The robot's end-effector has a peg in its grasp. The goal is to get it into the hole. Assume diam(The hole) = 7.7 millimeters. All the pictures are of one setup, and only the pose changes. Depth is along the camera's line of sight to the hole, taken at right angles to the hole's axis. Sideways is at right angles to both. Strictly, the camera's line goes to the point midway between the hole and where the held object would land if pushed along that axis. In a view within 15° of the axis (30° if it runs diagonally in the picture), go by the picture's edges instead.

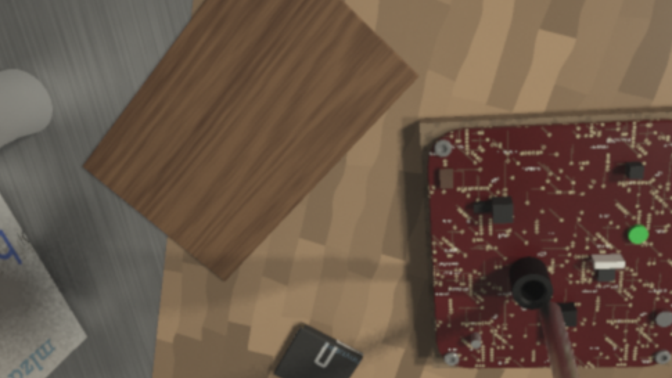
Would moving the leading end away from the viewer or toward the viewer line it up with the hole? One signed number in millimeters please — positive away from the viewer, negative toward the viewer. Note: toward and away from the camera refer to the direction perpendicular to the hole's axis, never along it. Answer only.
-6
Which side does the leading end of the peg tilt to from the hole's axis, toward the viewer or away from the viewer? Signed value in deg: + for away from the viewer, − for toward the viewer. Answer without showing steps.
3
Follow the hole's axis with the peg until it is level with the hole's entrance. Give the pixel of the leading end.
(548, 305)

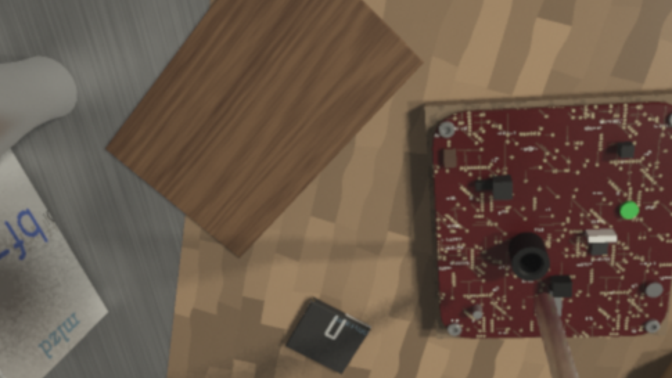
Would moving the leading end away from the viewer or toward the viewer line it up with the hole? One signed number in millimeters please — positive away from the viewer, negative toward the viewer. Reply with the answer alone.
-4
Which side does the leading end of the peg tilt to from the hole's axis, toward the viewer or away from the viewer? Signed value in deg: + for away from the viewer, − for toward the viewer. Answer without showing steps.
0
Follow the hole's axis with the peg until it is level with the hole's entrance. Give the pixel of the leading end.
(536, 273)

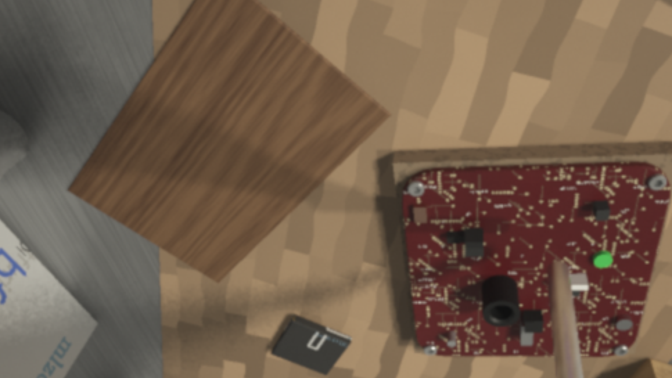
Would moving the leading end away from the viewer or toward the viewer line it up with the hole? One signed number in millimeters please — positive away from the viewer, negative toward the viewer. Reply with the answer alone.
26
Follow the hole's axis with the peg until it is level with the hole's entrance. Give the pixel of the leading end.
(554, 252)

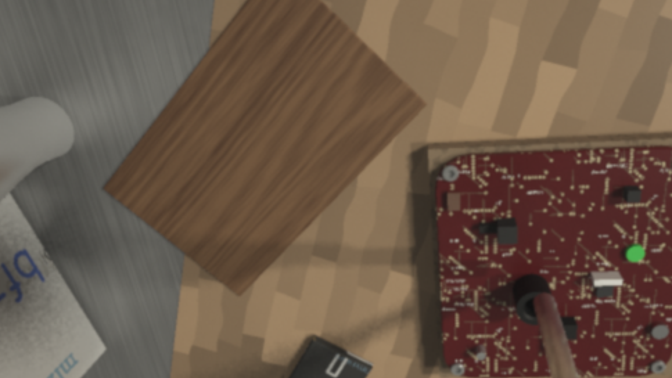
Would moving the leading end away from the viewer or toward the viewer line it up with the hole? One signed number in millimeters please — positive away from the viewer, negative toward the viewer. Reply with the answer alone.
9
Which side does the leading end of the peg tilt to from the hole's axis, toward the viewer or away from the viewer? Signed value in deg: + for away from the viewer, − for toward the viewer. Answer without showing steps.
0
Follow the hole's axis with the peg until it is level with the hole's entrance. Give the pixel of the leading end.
(539, 285)

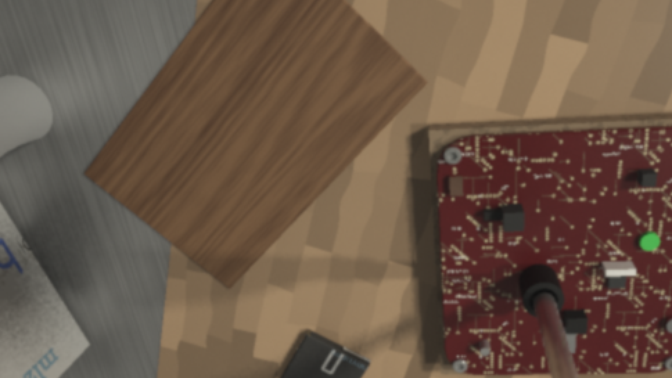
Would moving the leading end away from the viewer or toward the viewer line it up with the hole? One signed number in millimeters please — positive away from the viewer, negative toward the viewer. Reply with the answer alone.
0
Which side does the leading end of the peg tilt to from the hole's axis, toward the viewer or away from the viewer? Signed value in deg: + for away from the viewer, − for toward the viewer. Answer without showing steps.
0
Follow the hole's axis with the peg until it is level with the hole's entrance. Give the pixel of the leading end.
(543, 300)

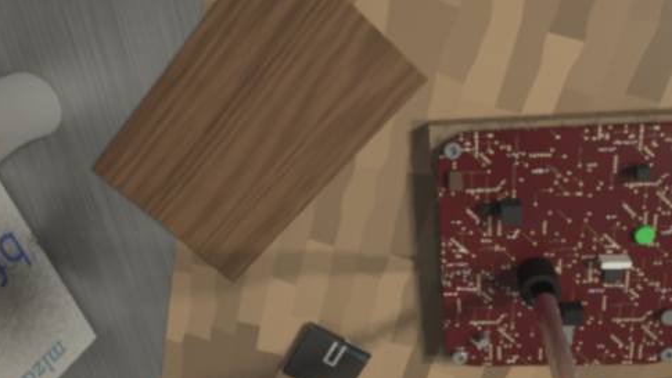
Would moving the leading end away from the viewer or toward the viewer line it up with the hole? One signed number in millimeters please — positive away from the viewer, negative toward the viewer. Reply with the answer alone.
0
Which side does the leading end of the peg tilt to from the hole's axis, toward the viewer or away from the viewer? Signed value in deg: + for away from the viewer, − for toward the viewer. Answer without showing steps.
0
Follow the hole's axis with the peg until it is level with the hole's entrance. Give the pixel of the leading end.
(542, 292)

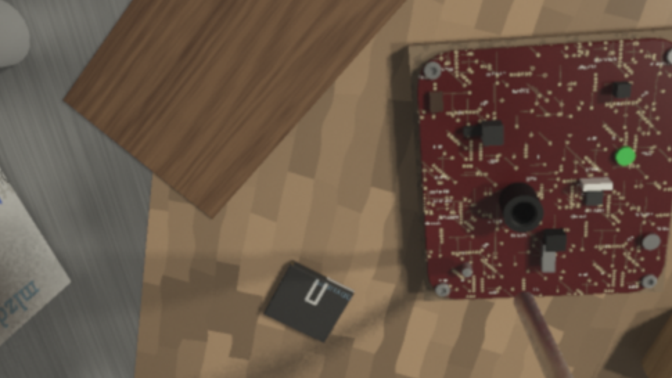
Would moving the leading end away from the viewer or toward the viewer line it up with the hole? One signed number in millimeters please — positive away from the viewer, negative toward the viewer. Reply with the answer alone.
-22
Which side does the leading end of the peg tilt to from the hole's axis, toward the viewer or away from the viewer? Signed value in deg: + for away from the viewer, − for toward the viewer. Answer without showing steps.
-2
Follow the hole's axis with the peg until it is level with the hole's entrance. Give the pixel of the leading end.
(516, 276)

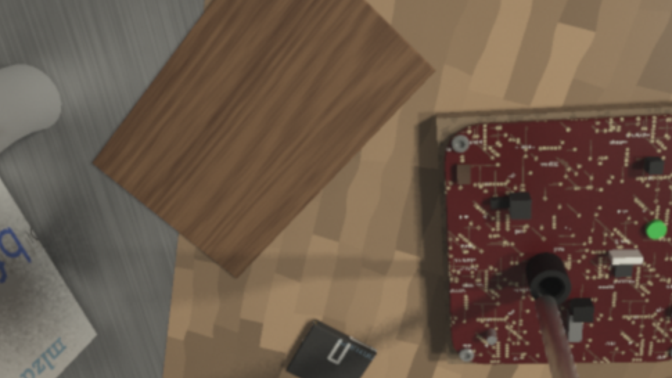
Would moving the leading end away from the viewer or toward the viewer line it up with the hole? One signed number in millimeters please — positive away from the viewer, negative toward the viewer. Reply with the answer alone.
-3
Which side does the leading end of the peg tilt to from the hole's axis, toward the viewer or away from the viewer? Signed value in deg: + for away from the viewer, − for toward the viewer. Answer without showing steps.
1
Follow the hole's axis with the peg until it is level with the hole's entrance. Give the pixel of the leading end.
(543, 299)
